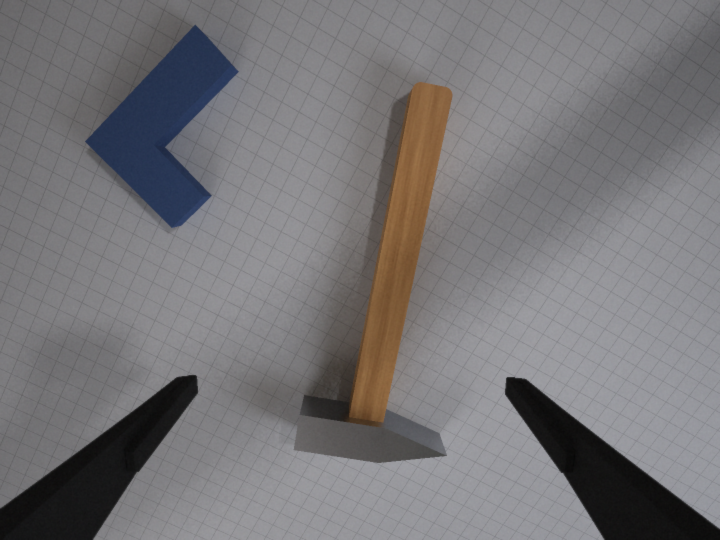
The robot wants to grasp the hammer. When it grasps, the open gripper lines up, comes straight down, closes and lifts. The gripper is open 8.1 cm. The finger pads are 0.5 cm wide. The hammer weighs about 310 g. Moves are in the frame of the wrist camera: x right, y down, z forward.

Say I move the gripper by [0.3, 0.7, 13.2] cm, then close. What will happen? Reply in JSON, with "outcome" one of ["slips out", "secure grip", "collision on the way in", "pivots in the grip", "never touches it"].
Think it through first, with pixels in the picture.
Open fingertips: [291, 334] and [431, 335]
Their height above the table: 0.7 cm
Way in: clear.
The fingers overlap it by 1.0 cm from their tips.
Width at the pads: 1.9 cm
Once gripped, the pads press on it head-on.
Weight: about 310 g
Center of mass: [361, 411], 4.7 cm horizontally from the middle of where it's gripped
The pads can hold that.
Answer: {"outcome": "secure grip"}
